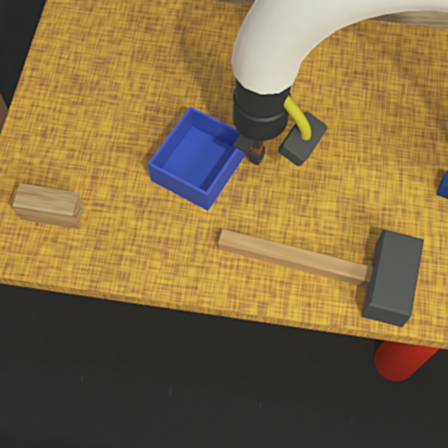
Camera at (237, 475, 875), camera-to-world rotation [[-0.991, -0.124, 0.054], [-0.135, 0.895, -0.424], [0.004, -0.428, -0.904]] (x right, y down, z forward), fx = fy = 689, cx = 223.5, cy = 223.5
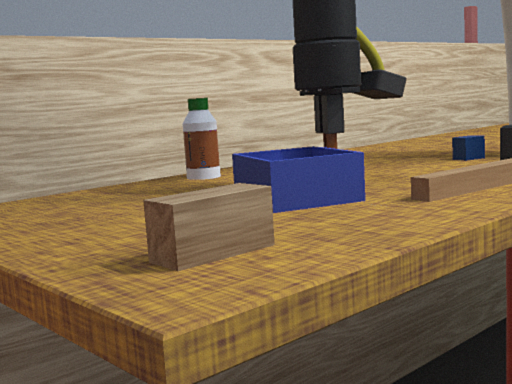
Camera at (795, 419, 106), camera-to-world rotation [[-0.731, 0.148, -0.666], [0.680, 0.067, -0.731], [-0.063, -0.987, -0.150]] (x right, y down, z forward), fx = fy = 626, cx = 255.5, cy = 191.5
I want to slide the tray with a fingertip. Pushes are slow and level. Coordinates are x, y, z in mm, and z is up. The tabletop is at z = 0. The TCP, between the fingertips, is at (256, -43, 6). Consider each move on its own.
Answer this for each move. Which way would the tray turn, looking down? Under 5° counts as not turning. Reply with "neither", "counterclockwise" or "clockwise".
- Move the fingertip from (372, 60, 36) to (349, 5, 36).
neither
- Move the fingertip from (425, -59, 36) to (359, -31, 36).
neither
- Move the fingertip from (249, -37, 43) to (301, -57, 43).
counterclockwise
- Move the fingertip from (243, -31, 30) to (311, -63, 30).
counterclockwise
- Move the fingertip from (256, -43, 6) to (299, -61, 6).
counterclockwise
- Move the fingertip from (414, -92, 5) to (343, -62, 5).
clockwise
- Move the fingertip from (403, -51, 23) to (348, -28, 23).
neither
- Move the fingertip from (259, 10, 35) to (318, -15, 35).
neither
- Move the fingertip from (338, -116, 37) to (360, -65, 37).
counterclockwise
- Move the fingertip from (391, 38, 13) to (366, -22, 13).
clockwise
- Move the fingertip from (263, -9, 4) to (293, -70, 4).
counterclockwise
